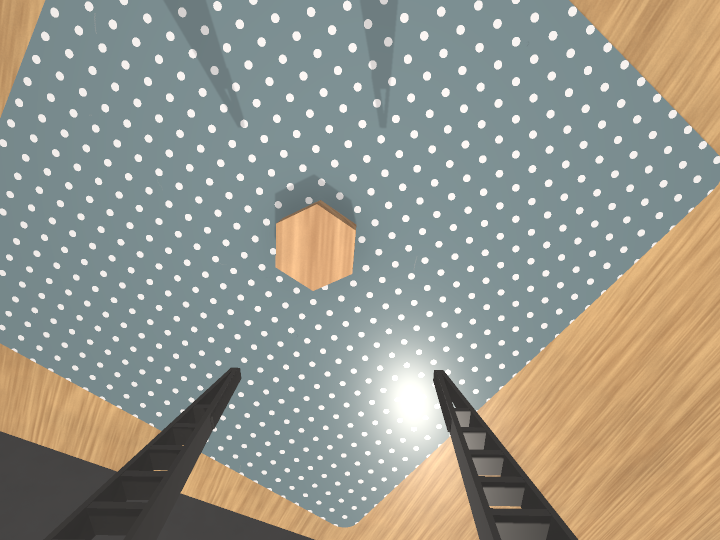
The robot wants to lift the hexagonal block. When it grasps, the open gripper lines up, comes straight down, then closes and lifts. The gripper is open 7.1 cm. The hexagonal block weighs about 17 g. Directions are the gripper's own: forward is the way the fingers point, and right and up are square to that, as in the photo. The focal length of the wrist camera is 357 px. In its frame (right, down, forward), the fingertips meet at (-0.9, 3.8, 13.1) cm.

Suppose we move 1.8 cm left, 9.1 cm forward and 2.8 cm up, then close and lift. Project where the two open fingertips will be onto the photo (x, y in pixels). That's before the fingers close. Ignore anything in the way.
(257, 239) and (378, 240)

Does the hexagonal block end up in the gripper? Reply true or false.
true

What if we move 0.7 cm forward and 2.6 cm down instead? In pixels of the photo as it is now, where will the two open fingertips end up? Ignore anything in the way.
(253, 416) and (425, 418)

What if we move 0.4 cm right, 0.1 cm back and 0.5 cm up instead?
(249, 362) and (446, 364)

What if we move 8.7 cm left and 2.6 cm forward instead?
(63, 335) and (223, 337)

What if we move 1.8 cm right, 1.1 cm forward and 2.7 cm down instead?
(298, 411) and (466, 413)
